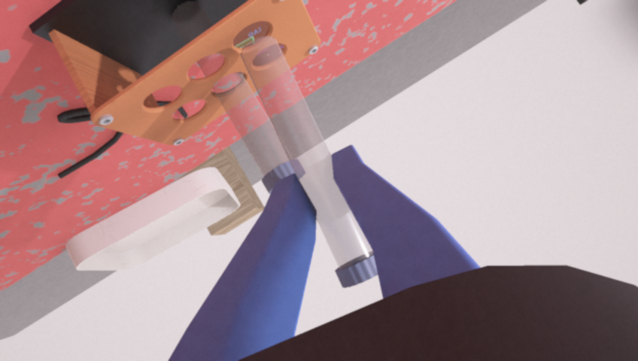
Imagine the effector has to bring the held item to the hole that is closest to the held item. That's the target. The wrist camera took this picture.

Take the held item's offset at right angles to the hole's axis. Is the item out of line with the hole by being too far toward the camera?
Yes
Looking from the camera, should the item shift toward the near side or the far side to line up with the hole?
Far side
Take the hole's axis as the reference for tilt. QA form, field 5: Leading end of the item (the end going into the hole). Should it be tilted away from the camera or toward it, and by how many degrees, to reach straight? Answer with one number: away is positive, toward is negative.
3°
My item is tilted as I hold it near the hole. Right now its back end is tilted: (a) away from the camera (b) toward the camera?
a
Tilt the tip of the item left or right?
Left
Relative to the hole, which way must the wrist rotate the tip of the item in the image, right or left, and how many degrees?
Left, 6 degrees
